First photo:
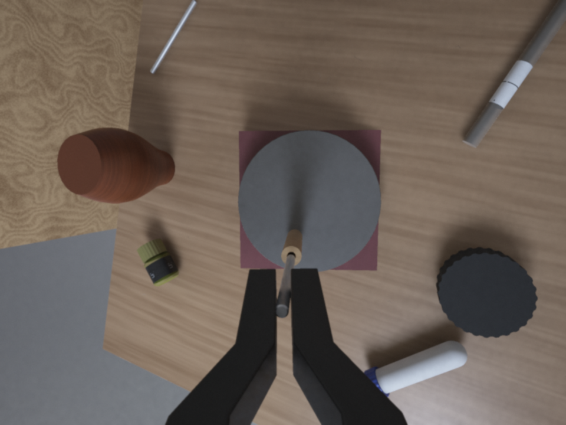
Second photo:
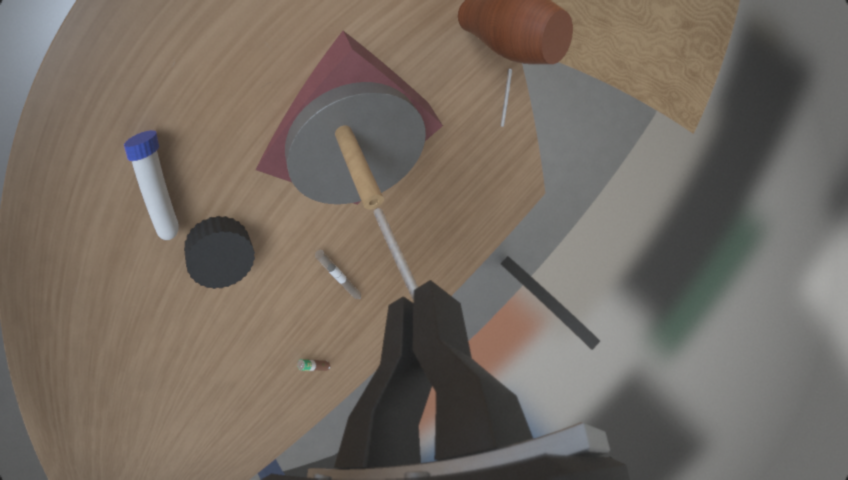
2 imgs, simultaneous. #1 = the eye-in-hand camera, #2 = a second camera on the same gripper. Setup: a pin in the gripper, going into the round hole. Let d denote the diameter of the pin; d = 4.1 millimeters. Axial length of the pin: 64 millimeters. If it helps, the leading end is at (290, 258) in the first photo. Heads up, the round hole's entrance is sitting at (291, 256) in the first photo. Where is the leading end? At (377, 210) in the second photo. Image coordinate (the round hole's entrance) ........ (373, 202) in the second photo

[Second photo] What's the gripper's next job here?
It's lined up and straight, so push it straight in.

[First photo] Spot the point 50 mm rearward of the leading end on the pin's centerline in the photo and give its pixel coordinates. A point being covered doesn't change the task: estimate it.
(284, 294)

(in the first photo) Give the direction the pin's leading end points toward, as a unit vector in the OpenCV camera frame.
[0.06, -0.10, 0.99]

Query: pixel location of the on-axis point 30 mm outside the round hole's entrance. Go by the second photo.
(398, 256)

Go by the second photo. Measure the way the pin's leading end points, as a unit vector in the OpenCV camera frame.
[-0.42, -0.80, 0.43]

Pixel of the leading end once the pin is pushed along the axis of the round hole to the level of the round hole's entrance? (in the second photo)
(373, 202)

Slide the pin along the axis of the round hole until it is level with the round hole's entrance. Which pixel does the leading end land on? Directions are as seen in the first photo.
(291, 256)

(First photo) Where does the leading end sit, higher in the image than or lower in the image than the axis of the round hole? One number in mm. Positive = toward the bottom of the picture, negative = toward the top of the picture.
0.1
